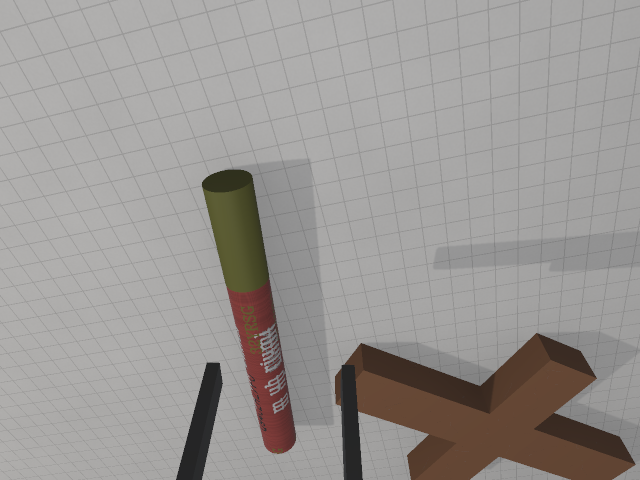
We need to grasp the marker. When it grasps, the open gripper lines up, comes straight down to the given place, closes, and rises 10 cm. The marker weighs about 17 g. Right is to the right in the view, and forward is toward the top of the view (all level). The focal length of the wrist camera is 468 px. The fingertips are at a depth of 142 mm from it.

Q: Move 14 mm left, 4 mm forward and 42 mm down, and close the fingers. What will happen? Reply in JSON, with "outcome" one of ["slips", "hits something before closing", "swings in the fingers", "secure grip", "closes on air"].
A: {"outcome": "secure grip"}

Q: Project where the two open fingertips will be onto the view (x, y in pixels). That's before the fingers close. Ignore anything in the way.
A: [204, 273] and [301, 275]

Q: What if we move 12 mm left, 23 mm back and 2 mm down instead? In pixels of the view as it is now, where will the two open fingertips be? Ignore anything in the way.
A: [193, 411] and [301, 413]

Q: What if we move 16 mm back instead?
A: [227, 404] and [339, 406]

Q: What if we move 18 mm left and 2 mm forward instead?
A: [161, 365] and [281, 367]

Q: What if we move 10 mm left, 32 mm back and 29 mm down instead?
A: [218, 367] and [310, 369]

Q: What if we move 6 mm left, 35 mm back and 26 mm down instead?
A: [229, 378] and [321, 380]
